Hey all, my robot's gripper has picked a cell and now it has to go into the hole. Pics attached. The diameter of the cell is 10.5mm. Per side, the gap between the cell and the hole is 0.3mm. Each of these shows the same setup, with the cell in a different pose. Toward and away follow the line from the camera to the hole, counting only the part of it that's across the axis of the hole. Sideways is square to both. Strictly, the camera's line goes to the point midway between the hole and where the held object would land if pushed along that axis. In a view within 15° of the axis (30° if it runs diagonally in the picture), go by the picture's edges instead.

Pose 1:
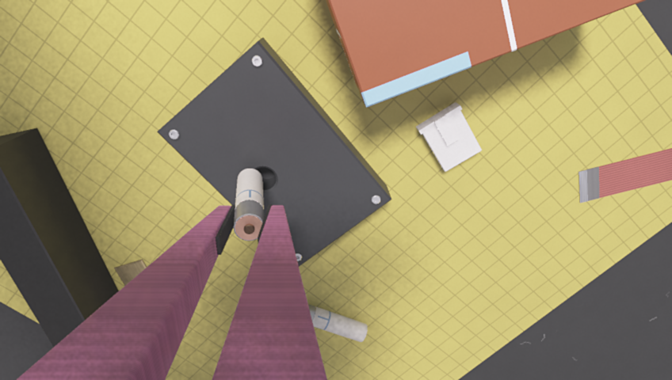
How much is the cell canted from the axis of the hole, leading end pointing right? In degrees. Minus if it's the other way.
-7.2

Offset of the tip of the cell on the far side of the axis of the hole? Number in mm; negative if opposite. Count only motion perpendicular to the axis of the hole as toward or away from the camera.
-1.2

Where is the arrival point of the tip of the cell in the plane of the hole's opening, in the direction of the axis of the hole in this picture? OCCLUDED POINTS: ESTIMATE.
(252, 173)

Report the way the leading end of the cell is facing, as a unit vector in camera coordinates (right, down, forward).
[-0.17, -0.40, 0.90]

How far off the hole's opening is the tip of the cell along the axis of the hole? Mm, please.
7.1 mm

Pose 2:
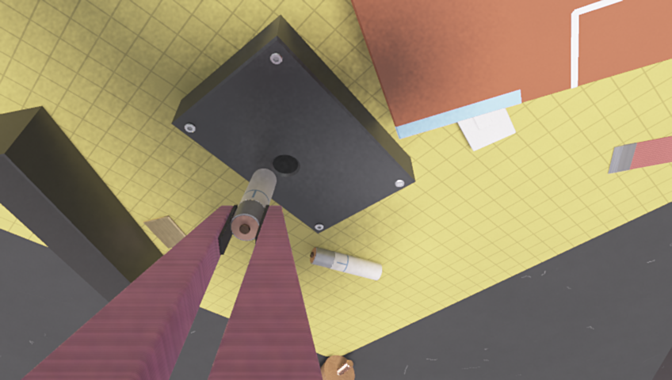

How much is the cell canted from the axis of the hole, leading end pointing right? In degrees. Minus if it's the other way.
4.7

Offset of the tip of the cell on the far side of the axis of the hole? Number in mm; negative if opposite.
4.3

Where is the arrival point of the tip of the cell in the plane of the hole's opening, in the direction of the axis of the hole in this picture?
(265, 170)

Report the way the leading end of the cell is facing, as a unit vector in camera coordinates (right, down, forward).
[0.00, -0.40, 0.92]

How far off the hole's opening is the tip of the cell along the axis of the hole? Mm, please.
5.6 mm

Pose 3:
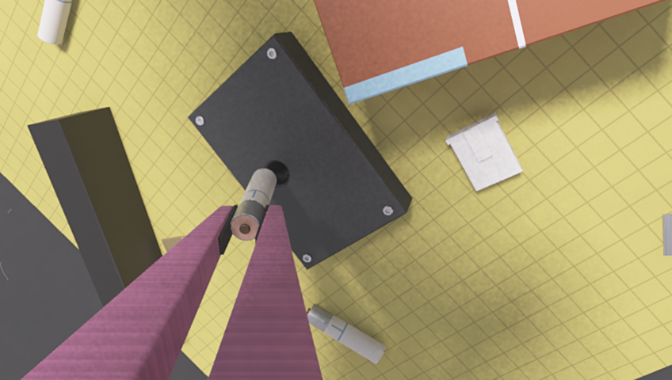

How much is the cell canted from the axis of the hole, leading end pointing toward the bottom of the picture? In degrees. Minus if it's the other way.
-12.1

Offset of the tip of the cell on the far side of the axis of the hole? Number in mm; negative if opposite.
1.6

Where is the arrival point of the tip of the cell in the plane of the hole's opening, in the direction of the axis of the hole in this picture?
(272, 173)

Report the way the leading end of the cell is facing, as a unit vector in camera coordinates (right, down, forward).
[0.00, -0.40, 0.92]

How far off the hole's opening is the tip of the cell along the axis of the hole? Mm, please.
8.2 mm

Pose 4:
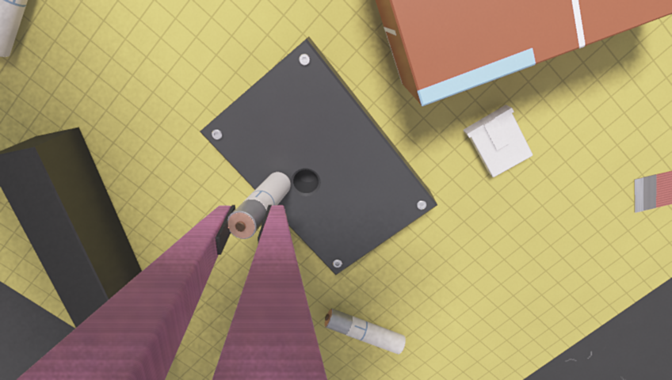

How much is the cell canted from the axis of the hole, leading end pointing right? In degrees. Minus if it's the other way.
10.1

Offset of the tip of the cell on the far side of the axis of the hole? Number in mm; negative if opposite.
3.0

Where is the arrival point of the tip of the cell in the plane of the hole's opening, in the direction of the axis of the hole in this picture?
(279, 182)

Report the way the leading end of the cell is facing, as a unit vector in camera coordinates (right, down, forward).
[0.17, -0.34, 0.92]

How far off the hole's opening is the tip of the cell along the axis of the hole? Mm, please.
1.3 mm

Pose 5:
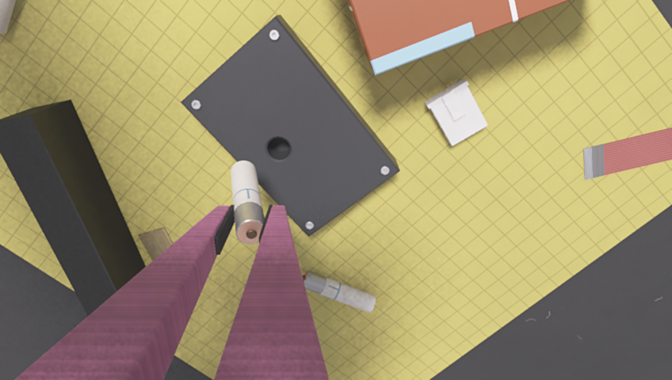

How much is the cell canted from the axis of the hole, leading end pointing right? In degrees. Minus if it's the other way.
-16.1

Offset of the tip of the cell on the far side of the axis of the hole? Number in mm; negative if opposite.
6.7

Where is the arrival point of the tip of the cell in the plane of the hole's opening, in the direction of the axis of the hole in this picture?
(253, 152)

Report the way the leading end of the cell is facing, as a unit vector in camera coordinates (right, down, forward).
[-0.24, -0.52, 0.82]

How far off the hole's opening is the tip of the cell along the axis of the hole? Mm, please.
25.1 mm

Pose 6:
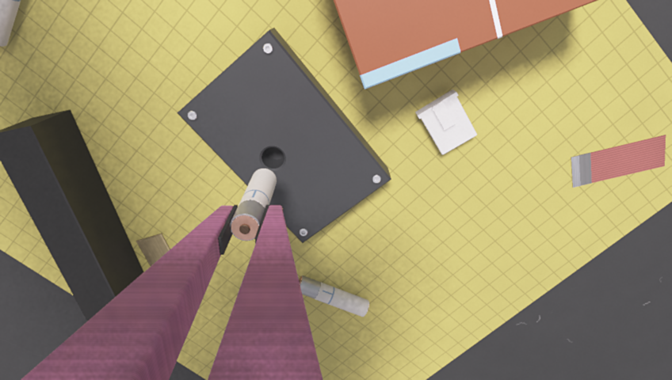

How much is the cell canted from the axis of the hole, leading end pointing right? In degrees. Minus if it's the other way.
0.0

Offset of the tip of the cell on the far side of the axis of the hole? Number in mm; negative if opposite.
0.0

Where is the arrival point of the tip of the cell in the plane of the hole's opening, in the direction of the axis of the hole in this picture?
(272, 158)

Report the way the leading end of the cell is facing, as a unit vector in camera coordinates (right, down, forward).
[0.00, -0.40, 0.92]

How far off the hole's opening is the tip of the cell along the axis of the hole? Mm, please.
27.1 mm

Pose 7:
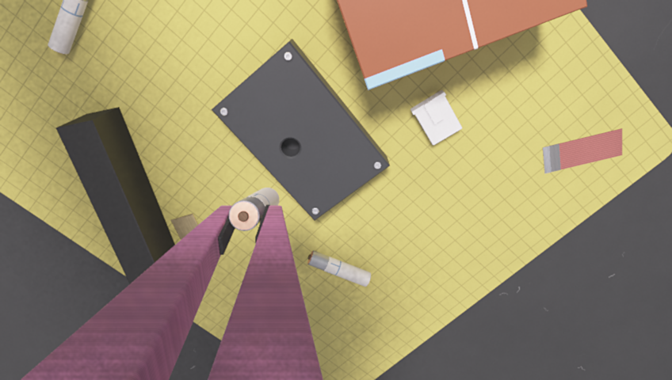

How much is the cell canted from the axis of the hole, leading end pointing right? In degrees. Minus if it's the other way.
7.3

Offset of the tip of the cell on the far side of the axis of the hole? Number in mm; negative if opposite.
1.9

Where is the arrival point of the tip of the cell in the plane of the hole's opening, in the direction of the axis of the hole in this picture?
(284, 149)

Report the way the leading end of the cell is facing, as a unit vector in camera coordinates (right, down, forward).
[0.03, -0.11, 0.99]

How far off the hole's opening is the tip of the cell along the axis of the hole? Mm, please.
69.8 mm

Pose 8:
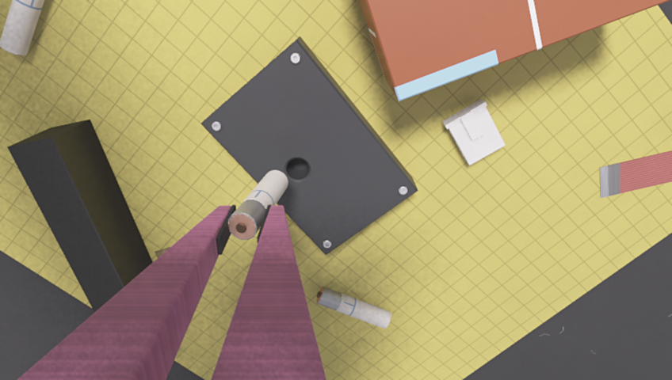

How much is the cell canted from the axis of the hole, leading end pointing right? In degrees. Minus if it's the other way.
8.3

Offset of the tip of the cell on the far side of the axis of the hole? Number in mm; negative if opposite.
-0.5

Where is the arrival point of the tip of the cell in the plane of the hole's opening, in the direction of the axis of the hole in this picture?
(281, 164)

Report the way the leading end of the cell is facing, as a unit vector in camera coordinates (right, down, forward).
[0.14, -0.37, 0.92]

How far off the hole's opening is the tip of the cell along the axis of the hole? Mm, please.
21.1 mm
